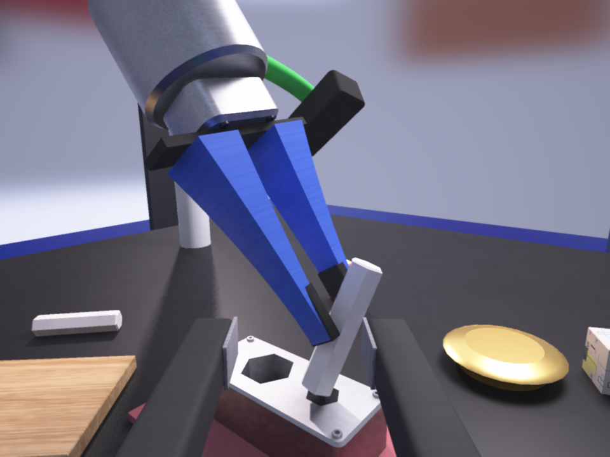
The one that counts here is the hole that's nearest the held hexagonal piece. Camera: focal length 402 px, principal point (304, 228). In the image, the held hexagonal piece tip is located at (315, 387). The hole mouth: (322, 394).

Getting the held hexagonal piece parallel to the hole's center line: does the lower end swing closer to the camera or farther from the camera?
farther

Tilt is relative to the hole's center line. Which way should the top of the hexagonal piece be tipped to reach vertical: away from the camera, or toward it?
toward
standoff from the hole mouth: 0.006 m

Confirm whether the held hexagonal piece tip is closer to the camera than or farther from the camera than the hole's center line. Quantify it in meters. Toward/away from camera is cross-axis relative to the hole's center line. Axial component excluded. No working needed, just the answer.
0.003 m closer
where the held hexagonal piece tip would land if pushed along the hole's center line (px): (315, 397)

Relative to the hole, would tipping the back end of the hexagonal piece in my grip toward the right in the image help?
No

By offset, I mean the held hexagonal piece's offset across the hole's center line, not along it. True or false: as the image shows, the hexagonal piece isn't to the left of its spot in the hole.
False

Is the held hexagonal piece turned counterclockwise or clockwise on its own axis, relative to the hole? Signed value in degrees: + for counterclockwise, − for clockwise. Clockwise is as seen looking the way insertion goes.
2
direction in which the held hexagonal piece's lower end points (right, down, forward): [-0.37, 0.92, 0.10]
